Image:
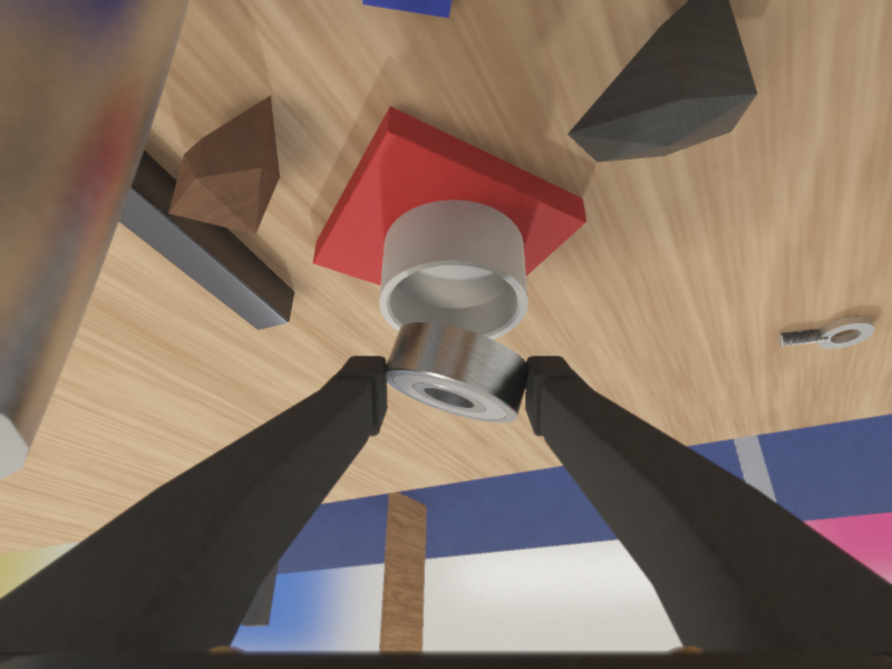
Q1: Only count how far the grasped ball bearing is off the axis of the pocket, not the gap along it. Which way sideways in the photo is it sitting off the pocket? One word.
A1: right

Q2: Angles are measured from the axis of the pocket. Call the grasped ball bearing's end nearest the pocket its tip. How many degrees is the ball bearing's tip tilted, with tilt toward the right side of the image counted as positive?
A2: 18°

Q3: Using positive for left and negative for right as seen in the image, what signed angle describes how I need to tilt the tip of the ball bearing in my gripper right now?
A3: 18°

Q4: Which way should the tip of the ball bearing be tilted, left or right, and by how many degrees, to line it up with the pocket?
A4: Left, 18 degrees

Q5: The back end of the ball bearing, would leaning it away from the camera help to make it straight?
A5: No

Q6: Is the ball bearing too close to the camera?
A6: Yes.

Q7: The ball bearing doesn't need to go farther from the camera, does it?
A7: Yes, it does.
